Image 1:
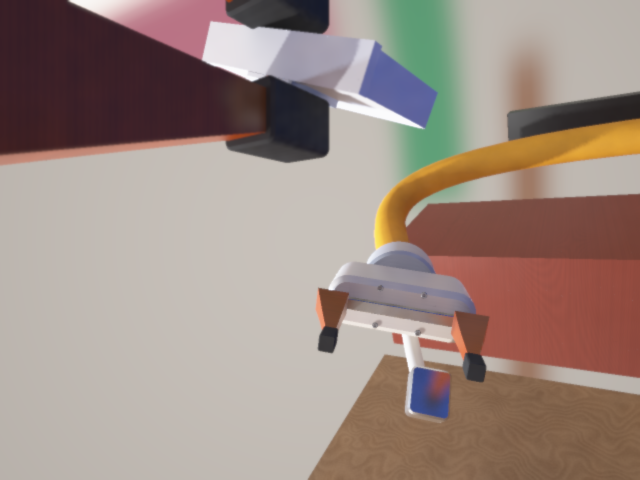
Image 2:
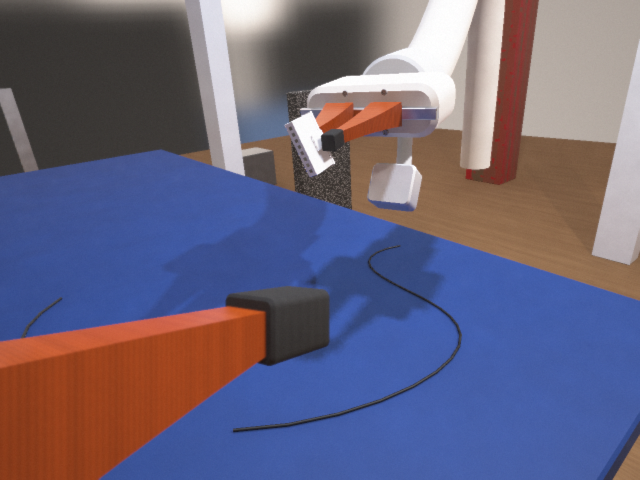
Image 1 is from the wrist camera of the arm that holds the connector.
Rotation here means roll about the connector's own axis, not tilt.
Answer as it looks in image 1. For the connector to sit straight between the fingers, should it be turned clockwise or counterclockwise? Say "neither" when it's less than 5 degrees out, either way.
Counterclockwise
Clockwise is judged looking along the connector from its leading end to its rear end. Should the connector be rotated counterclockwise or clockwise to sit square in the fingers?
Clockwise
